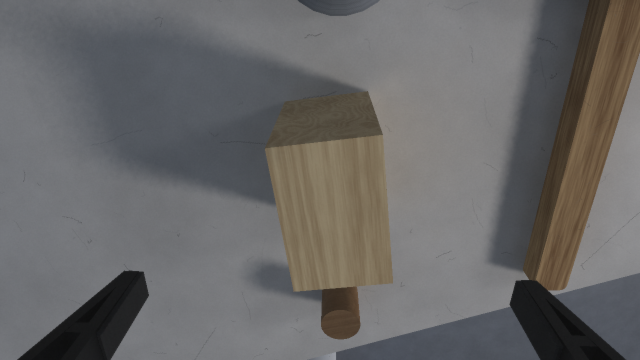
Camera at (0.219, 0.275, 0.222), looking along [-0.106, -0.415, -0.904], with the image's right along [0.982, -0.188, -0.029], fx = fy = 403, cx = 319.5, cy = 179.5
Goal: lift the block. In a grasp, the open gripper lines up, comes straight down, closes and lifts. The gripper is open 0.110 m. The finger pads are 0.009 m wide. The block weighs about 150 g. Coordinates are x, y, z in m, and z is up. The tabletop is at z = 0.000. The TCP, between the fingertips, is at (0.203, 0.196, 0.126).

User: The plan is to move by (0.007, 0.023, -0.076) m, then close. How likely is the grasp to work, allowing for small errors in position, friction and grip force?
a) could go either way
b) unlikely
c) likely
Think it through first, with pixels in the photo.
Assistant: Open fingertips: (213, 130) and (459, 133)
Their height above the table: 0.049 m
Way in: clear.
The fingers overlap it by 0.024 m from their tips.
Width at the pads: 0.046 m
Once gripped, the pads press on it head-on.
Weight: about 150 g
Center of mass: (333, 183), 0.034 m horizontally from the middle of where it's gripped
The pads can hold that.
Answer: c

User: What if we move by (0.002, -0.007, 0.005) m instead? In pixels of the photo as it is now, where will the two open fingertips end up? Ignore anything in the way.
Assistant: (153, 312) and (524, 322)

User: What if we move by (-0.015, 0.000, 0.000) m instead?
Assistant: (102, 290) and (461, 298)

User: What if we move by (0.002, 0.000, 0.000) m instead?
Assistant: (152, 282) and (518, 291)

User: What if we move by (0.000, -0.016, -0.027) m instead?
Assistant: (191, 269) and (483, 276)
